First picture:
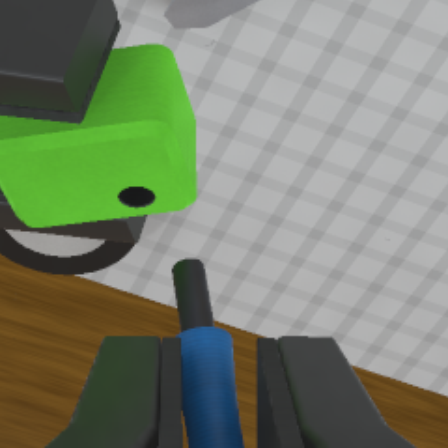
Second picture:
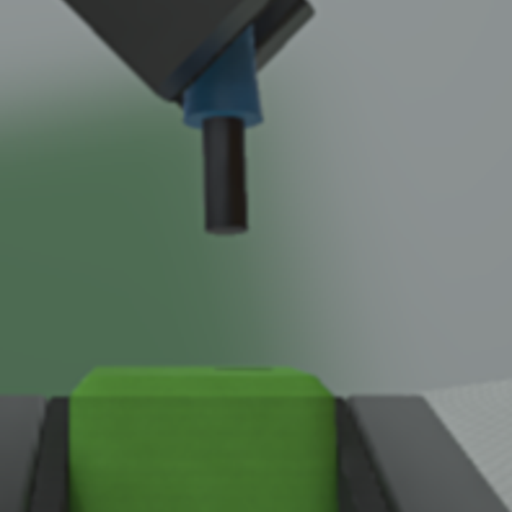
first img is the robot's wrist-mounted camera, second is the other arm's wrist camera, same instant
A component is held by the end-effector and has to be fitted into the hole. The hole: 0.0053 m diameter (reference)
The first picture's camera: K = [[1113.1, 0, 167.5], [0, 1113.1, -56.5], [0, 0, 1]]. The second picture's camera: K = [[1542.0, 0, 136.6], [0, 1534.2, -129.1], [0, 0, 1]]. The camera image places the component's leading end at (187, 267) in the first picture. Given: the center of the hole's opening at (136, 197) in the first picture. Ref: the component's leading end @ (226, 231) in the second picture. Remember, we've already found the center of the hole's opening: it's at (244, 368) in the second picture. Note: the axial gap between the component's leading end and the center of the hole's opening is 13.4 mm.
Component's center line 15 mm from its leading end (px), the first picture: (203, 366)
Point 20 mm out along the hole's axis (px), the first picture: (132, 320)
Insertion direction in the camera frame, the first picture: [0.01, -0.69, 0.73]
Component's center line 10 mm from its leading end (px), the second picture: (223, 137)
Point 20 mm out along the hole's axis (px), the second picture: (240, 159)
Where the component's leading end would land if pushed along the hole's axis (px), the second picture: (228, 366)
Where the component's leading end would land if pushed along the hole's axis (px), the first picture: (187, 186)

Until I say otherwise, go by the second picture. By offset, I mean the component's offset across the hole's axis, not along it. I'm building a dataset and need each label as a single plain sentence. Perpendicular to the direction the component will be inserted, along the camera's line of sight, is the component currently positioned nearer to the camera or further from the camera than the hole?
It is positioned further from the camera.

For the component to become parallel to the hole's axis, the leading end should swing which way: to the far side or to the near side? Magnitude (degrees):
8° to the far side

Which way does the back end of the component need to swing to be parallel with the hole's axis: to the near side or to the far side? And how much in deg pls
8° to the near side

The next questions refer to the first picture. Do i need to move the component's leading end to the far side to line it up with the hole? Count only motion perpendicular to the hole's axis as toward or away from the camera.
Yes

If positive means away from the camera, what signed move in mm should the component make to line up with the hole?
+3 mm
